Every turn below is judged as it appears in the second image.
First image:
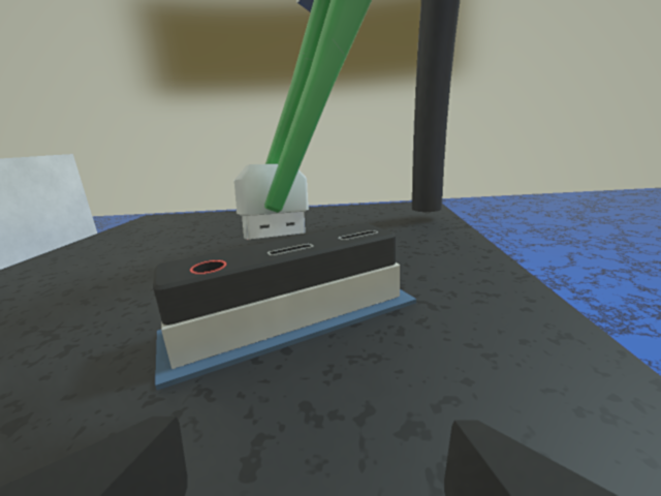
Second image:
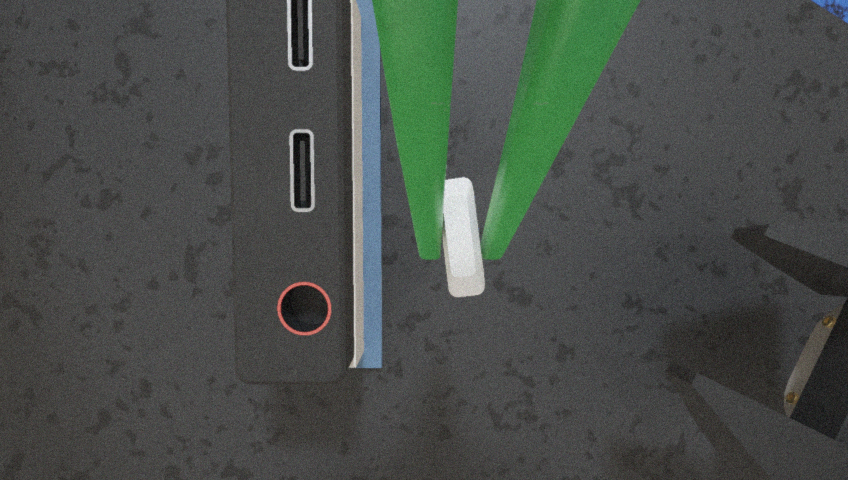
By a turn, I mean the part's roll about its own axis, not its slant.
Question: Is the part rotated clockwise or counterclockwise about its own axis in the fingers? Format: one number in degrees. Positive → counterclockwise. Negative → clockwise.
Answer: 7

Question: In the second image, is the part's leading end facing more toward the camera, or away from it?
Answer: Away
